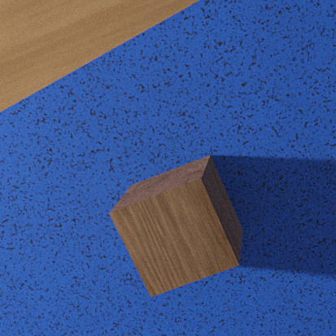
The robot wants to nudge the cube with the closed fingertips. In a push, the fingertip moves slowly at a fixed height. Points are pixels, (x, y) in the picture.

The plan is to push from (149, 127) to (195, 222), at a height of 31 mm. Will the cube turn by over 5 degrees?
Yes
